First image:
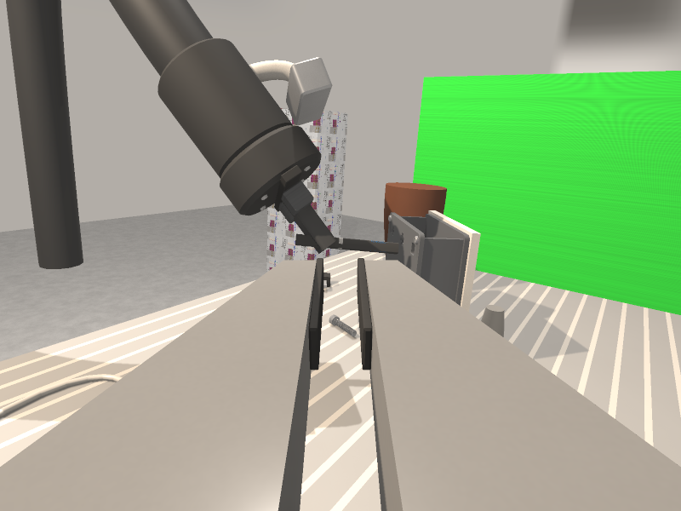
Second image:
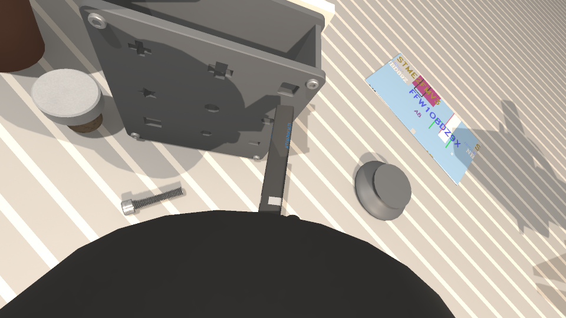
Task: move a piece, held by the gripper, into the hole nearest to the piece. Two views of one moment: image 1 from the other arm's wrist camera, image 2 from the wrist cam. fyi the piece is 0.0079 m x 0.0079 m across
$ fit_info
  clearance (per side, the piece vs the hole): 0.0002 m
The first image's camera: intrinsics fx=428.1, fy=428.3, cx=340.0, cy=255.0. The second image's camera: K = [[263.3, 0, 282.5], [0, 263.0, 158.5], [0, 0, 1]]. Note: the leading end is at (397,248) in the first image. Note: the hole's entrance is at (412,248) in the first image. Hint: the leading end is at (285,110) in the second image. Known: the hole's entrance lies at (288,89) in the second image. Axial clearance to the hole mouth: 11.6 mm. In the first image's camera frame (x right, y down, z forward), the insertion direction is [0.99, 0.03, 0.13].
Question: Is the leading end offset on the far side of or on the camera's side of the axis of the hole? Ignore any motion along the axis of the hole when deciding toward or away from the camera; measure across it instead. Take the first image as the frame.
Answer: Far side
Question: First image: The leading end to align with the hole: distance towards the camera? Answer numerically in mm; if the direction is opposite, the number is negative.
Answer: +0.9
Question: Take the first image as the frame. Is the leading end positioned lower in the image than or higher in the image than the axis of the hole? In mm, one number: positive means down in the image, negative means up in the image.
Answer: +0.3
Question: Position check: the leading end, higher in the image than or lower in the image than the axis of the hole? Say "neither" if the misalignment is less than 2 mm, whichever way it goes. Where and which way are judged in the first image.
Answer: neither
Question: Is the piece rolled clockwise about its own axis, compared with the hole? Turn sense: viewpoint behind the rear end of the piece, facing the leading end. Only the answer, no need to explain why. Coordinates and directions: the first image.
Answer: No
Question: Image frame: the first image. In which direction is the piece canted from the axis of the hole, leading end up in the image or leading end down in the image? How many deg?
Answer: Down, 3.4 degrees
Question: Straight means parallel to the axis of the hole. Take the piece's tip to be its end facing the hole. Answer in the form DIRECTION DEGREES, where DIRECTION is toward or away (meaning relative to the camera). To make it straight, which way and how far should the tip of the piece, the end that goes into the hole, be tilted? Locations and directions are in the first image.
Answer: away 4.8
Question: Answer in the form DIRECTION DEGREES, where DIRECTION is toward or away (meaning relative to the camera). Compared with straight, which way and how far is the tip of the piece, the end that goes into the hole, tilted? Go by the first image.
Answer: toward 4.8
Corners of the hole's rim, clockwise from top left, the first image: (411,242), (414,244), (413,255), (410,252)
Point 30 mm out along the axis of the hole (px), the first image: (374,247)
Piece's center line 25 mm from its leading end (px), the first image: (365,245)
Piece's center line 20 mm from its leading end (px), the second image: (279,148)
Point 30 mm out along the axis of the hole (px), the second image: (285,147)
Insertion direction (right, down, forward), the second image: [0.05, -0.92, 0.38]
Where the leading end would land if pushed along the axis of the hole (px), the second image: (286,89)
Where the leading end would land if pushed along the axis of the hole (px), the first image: (412,249)
